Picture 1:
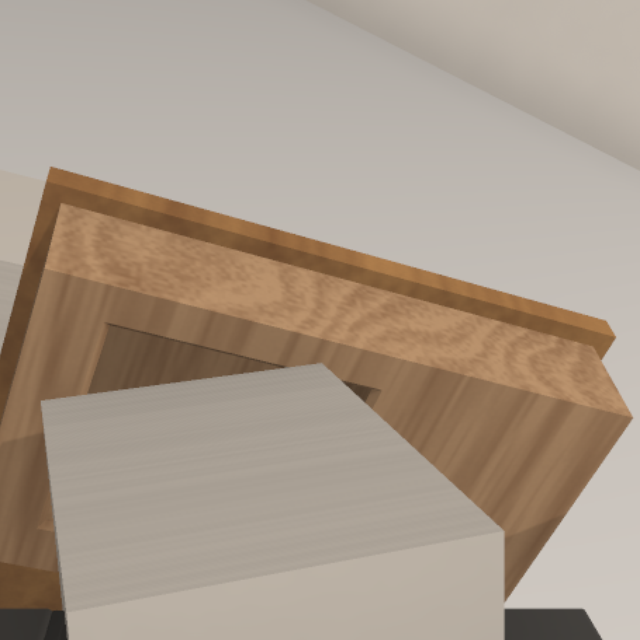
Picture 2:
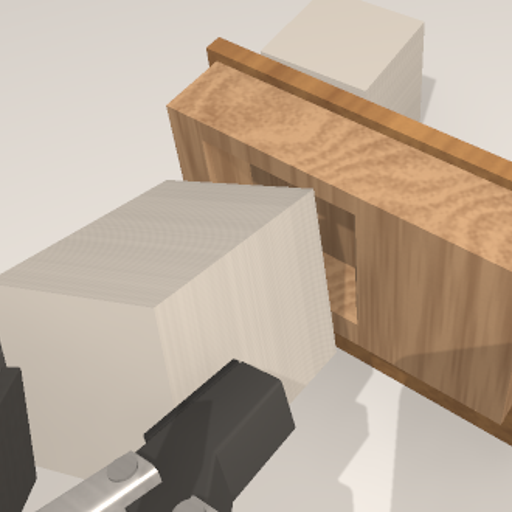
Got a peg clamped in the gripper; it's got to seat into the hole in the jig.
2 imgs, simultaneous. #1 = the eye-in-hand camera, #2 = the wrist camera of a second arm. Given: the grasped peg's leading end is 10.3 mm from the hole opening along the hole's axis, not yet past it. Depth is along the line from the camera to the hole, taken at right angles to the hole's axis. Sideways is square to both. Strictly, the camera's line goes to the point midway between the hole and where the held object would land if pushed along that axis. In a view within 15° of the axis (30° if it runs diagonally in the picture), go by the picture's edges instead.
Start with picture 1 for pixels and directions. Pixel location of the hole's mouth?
(203, 461)
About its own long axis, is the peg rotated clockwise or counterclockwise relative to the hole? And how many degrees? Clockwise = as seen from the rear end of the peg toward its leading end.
Counterclockwise, 19.3°
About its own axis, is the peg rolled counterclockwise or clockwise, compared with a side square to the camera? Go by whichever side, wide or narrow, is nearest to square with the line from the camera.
Clockwise
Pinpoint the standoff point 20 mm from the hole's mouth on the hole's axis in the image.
(203, 571)
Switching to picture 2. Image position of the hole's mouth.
(282, 235)
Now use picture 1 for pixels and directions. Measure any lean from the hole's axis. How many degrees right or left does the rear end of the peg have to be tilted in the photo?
11.0° left.
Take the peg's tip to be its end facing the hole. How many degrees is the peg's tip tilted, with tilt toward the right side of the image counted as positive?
-11.0°
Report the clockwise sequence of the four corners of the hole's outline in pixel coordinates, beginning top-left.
(109, 329), (372, 393), (281, 571), (44, 525)
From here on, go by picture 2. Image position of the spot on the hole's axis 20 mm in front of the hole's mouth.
(226, 298)
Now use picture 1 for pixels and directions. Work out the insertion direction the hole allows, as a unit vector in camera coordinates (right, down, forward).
[-0.06, -0.53, 0.85]
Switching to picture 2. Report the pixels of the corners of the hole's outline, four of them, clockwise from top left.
(206, 145), (350, 216), (354, 321), (226, 251)
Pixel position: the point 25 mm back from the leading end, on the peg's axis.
(180, 319)
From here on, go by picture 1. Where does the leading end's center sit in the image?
(195, 512)
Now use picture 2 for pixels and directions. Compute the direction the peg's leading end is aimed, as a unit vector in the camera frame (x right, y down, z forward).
[0.45, -0.31, 0.84]
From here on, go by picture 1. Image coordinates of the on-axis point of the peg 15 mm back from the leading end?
(219, 565)
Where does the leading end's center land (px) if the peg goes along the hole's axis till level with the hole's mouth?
(196, 459)
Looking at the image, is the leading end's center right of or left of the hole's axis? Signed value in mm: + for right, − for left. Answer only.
-1.0
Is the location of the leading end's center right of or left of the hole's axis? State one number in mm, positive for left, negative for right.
1.0
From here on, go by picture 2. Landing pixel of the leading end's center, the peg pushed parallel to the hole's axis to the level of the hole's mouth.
(278, 233)
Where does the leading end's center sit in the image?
(250, 264)
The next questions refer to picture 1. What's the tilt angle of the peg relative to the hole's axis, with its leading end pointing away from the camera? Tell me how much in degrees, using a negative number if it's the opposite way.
20.7
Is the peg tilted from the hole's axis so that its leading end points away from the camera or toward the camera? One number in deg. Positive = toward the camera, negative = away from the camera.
-20.7
